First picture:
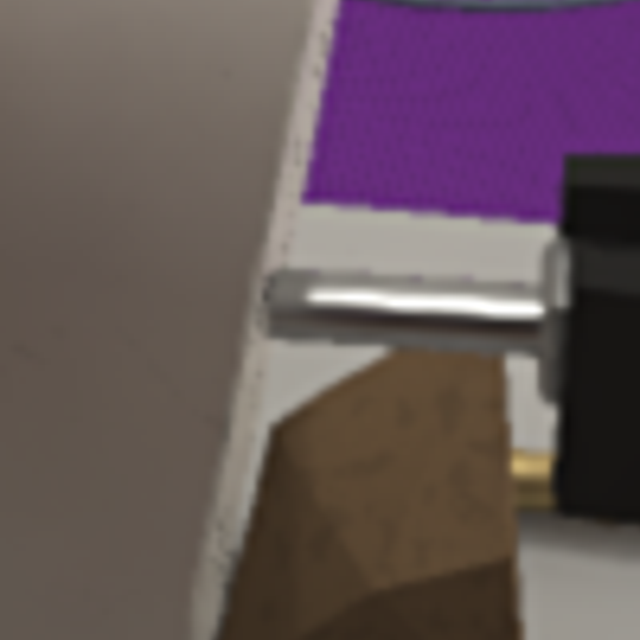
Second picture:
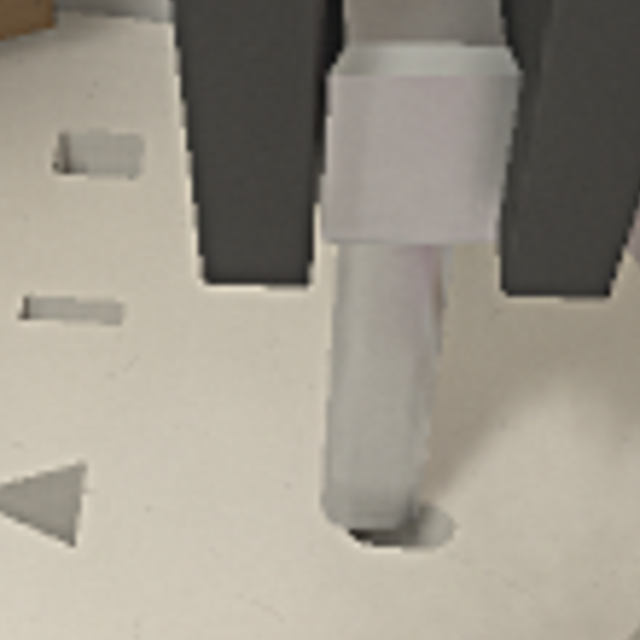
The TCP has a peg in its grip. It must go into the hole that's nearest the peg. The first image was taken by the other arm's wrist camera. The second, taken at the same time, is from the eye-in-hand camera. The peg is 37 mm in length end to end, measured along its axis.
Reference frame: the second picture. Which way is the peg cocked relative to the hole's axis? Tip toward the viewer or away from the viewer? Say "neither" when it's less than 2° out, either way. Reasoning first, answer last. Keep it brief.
Tip at (369, 508)
30 mm back along its center line: (408, 118)
If it were straight, that would be at (415, 80)
The difference has a component of 33.2 px toward the viewer
At about 7.84 px/mm, that's 33.2 / 7.84 = 4.2 mm
Its tail end leans asin(4.2 / 30) = 8° that way, so its tip points away from the viewer
=> away

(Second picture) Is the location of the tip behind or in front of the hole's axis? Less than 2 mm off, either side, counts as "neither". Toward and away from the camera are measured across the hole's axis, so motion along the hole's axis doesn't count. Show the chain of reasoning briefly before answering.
The second picture: tip at (369, 508), hole at (399, 524)
The first picture: tip at (268, 303), hole at (261, 305)
Let g be the gap along the axis, d the offset away from the second picture's camera, and s the offset to the right in the second picture
s ≈ -2.5 mm
In the second picture it looks 0.9 mm out along the axis: 0.82 g + 0.57 d + 0.01 s = 0.9
In the first picture it looks -0.3 mm across the axis (down is positive): 0.89 d + 0.45 s = -0.3
Solving: g = 0.5 mm, d = 0.9 mm
=> neither

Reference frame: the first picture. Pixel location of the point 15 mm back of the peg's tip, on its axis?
(429, 313)

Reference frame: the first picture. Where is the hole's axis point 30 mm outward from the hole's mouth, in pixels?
(584, 369)

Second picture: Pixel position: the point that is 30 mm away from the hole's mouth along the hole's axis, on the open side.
(452, 100)

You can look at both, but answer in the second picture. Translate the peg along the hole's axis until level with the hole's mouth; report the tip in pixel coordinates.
(369, 513)

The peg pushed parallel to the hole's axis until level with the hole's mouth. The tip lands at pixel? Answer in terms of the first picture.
(263, 302)
